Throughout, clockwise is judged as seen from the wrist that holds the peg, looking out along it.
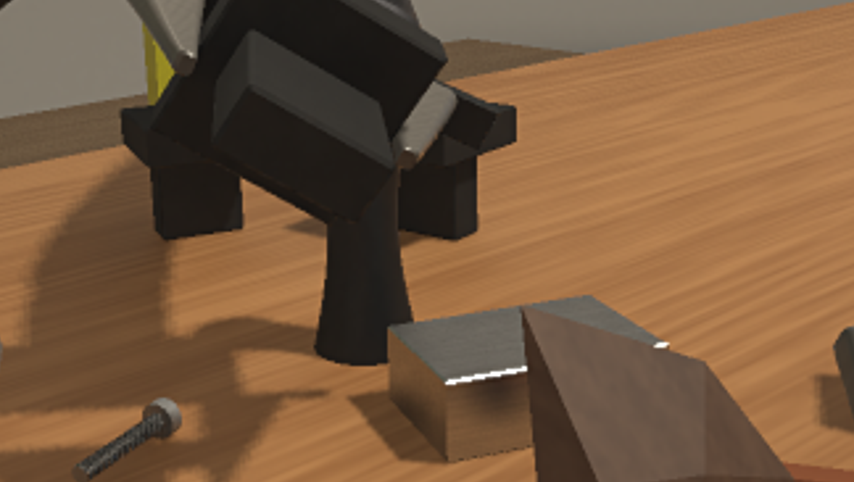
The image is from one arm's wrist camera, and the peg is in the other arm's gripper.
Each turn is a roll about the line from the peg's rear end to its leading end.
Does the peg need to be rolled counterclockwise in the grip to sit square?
No
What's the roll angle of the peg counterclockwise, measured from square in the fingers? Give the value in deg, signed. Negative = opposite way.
6.5
